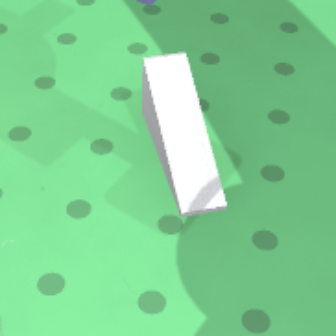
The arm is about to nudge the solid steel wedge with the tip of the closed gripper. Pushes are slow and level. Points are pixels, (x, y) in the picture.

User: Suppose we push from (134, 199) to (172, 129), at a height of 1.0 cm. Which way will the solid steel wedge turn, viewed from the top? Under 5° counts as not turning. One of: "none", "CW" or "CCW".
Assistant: CCW
